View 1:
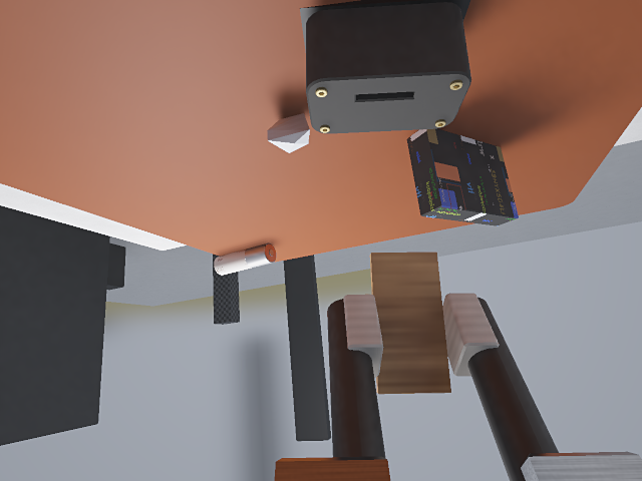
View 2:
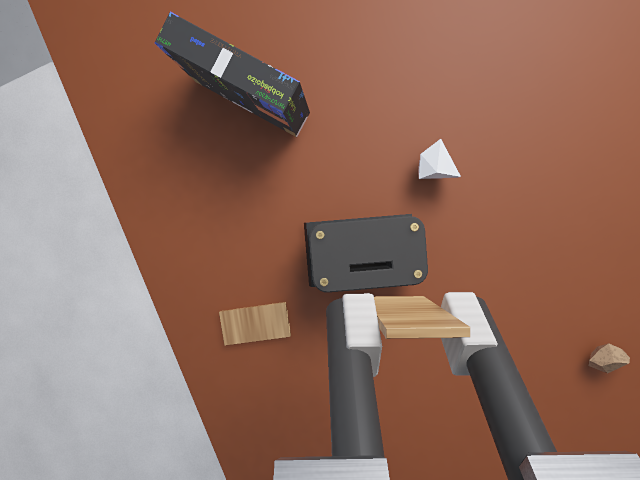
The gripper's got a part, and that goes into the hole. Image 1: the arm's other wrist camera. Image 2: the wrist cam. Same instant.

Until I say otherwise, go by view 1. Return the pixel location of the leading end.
(403, 253)
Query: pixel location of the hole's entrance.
(385, 97)
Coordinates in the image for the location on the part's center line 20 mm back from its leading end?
(408, 320)
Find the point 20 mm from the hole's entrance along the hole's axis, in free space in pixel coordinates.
(388, 147)
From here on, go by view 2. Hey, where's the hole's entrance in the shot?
(371, 267)
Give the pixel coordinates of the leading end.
(393, 300)
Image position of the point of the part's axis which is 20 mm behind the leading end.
(408, 313)
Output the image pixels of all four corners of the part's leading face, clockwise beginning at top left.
(364, 296), (423, 296), (423, 303), (364, 304)
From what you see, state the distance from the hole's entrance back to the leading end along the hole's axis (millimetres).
58.6
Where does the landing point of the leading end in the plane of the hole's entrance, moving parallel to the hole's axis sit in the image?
(369, 276)
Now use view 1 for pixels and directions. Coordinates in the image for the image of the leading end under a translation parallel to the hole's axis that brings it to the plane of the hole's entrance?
(390, 88)
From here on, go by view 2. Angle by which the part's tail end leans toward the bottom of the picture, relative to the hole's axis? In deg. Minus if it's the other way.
0
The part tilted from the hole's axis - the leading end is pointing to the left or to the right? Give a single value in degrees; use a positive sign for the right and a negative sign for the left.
0
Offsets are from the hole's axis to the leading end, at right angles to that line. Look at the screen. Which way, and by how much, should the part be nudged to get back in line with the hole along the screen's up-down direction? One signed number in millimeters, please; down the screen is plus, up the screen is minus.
-4.7 mm
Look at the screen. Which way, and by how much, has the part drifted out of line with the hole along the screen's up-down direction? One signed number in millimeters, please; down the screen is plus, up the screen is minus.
+4.7 mm
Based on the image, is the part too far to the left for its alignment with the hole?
Yes
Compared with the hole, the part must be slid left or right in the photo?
Right
